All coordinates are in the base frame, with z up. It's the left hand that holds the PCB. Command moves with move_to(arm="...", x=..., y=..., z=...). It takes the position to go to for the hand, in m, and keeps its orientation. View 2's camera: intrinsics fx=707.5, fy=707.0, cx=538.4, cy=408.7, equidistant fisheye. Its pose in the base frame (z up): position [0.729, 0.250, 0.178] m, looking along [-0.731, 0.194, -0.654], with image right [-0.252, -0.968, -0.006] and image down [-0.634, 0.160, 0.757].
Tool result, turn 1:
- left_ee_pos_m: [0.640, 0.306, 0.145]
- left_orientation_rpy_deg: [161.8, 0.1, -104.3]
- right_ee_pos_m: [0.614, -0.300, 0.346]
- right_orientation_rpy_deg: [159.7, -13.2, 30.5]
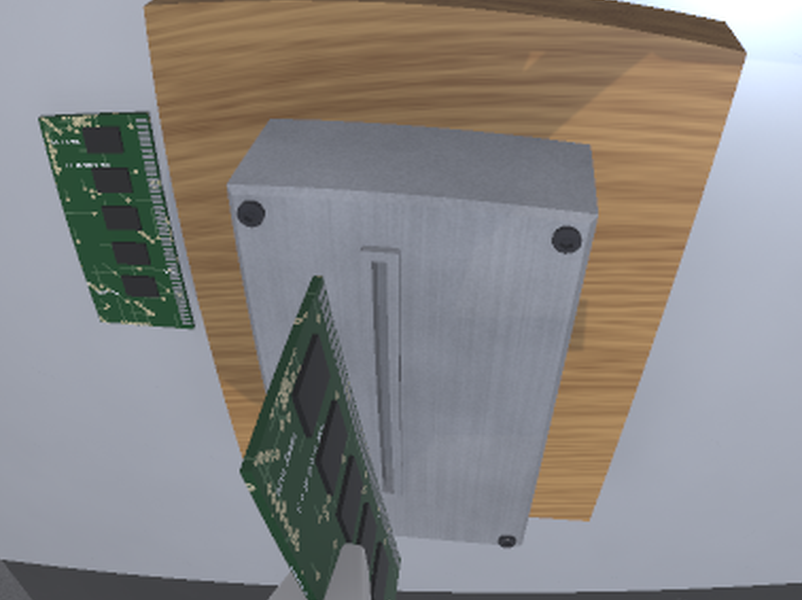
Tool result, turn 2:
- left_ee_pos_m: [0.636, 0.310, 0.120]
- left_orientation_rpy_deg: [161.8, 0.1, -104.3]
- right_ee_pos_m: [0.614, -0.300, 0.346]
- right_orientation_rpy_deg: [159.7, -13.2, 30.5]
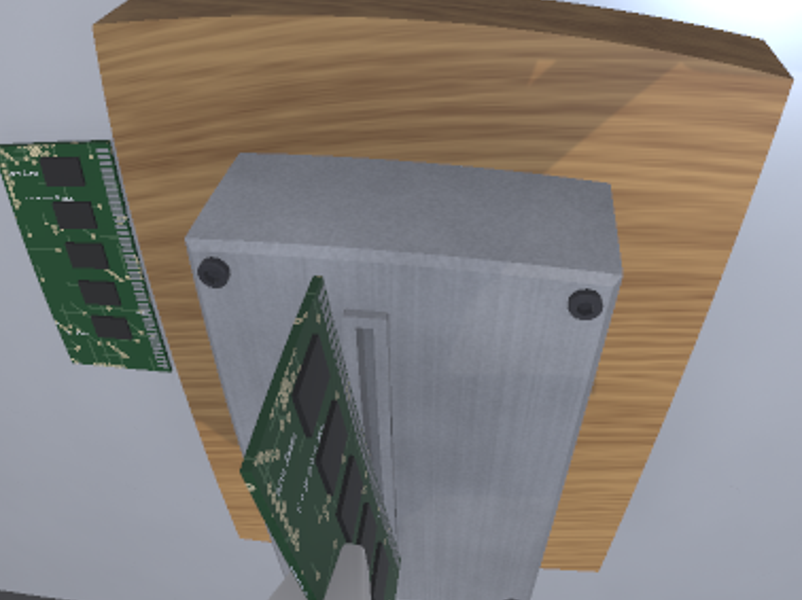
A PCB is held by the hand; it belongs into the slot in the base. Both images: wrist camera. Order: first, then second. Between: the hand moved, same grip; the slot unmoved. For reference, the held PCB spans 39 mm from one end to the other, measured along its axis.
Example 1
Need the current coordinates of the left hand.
[0.636, 0.310, 0.120]

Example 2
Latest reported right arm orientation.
[159.7, -13.2, 30.5]

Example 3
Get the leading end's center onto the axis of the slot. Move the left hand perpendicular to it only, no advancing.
move_to(arm="left", x=0.621, y=0.316, z=0.120)
